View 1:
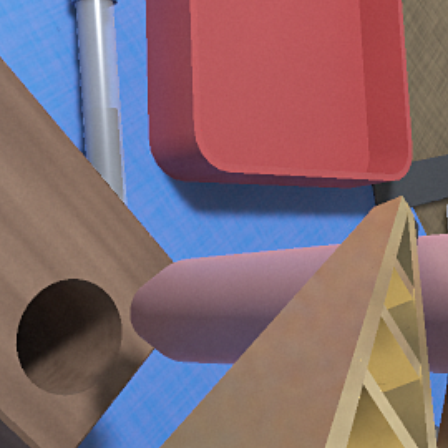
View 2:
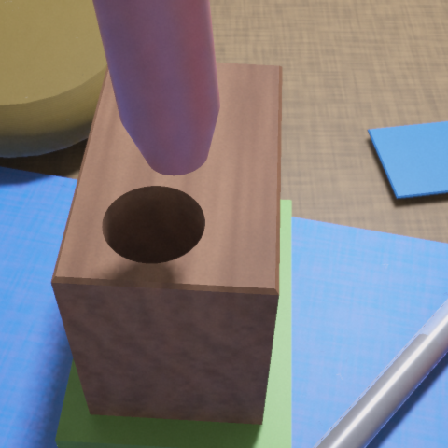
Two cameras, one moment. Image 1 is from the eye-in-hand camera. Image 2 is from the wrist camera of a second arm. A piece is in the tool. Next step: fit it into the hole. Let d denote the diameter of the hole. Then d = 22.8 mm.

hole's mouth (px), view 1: (71, 336)
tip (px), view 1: (159, 310)
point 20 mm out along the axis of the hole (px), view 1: (130, 332)
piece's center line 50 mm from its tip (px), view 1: (322, 306)
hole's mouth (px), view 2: (153, 222)
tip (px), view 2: (177, 155)
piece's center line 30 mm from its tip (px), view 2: (154, 15)
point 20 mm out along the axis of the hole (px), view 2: (147, 157)
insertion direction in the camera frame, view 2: [-0.02, 0.62, 0.78]
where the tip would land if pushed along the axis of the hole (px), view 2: (181, 227)
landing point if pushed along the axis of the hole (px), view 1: (94, 315)

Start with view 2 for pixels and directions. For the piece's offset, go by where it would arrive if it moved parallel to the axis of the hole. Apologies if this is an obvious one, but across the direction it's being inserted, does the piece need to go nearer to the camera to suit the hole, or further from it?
further

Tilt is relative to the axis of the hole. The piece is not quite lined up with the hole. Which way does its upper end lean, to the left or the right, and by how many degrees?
To the left, 5.0°

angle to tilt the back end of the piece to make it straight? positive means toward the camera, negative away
+4.3°

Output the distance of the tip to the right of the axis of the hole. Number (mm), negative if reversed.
6

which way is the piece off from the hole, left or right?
right

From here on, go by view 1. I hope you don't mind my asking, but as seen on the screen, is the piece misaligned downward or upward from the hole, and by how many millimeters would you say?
Upward, 4 mm

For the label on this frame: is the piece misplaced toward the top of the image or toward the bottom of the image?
Top

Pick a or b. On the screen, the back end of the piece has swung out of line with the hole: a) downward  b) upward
a

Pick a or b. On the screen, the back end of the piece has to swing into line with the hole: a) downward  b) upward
b
